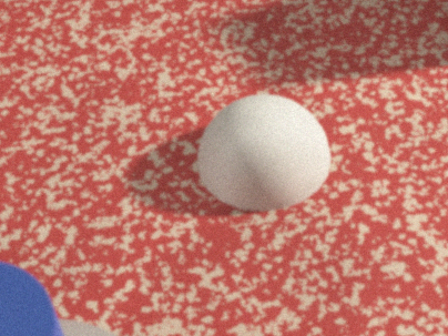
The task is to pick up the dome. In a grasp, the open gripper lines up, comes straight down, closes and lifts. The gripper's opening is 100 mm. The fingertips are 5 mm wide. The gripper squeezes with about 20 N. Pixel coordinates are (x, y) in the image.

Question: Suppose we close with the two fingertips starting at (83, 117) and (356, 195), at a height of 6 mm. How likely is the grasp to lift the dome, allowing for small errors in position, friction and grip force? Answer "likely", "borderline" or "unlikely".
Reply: borderline
